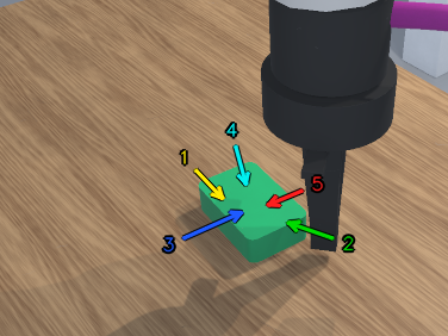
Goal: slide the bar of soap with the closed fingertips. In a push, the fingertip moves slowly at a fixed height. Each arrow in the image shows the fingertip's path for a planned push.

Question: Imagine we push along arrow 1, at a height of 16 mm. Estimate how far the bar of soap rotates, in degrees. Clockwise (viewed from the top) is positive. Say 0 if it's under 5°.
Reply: -11
